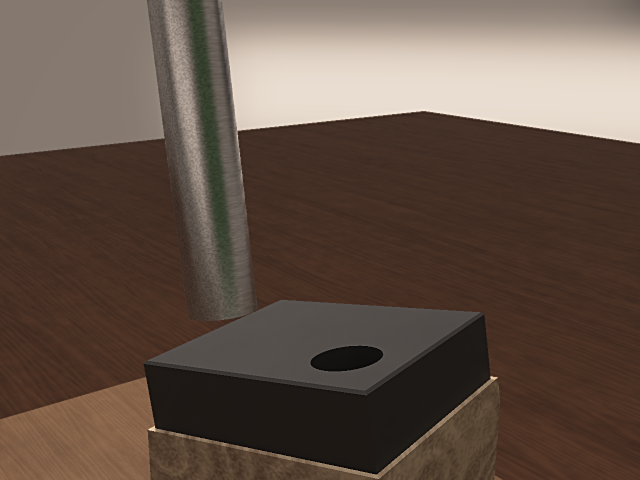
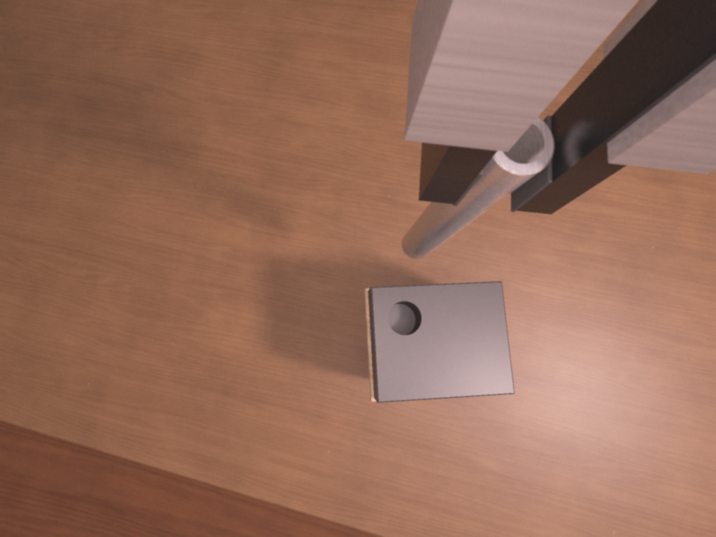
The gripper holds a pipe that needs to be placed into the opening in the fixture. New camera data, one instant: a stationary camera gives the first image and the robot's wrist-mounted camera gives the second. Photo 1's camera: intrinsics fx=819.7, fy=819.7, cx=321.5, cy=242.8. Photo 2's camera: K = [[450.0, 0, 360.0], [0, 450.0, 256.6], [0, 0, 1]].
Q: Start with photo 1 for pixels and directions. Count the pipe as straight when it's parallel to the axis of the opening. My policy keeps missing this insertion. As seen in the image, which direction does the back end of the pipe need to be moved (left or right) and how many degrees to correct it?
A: Left, 2 degrees

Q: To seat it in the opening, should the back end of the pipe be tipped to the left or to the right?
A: left

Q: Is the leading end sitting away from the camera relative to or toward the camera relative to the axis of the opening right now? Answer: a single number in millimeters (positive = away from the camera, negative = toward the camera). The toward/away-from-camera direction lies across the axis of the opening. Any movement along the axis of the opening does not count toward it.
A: -25.6

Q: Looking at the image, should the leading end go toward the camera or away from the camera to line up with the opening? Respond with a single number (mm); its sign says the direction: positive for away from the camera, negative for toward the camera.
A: 25.6
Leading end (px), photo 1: [222, 311]
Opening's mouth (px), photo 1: [346, 358]
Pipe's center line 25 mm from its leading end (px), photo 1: [209, 204]
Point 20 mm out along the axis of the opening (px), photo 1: [337, 286]
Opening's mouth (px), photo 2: [404, 318]
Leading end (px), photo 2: [416, 244]
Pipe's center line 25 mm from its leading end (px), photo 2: [425, 235]
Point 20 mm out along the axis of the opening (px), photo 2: [410, 315]
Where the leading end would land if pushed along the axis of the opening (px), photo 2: [408, 253]
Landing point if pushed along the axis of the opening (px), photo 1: [238, 410]
